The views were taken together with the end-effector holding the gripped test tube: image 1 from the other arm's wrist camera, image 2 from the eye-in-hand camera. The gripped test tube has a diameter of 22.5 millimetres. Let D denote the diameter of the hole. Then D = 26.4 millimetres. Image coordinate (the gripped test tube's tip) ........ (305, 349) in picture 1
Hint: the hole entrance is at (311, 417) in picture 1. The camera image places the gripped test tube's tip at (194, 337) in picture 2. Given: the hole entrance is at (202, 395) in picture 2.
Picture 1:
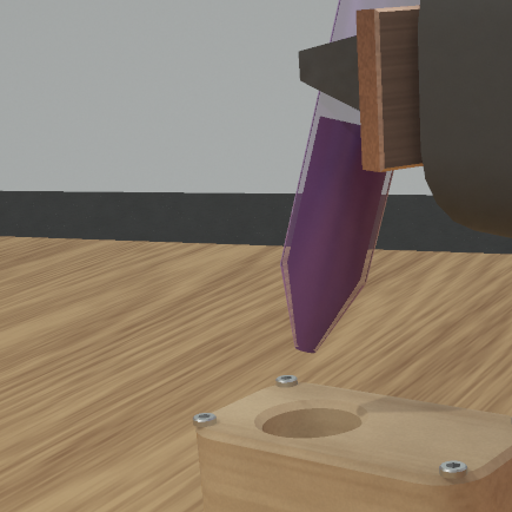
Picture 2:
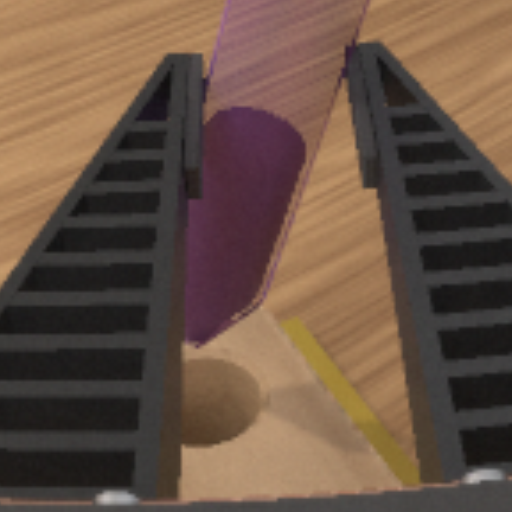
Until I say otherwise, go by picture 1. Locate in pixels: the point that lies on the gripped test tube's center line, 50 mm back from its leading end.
(350, 155)

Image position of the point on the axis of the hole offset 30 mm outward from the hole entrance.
(304, 306)

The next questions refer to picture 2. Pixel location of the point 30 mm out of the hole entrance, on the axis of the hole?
(189, 302)

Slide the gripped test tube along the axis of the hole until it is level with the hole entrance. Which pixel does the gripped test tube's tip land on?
(202, 392)

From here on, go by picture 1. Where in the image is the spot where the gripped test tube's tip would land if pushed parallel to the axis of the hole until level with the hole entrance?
(309, 416)

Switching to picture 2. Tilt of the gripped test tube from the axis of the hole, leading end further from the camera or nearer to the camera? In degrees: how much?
further, 7°

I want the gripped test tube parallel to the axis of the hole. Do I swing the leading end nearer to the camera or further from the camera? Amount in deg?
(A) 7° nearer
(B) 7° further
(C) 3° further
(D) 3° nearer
A

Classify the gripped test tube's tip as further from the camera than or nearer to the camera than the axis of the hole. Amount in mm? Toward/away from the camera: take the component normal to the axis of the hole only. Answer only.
further, 1.0 mm

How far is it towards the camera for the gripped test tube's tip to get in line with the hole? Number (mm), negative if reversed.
1.0

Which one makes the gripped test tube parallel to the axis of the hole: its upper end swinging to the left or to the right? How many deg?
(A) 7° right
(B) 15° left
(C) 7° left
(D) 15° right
B

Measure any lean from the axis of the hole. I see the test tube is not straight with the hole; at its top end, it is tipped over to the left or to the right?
It is tipped to the right.

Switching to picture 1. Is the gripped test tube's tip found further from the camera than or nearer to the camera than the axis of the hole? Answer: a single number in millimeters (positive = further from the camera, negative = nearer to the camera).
0.9

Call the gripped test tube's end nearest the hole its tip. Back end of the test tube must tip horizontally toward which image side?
Left

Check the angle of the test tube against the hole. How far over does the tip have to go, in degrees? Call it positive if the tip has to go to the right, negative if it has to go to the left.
+16°
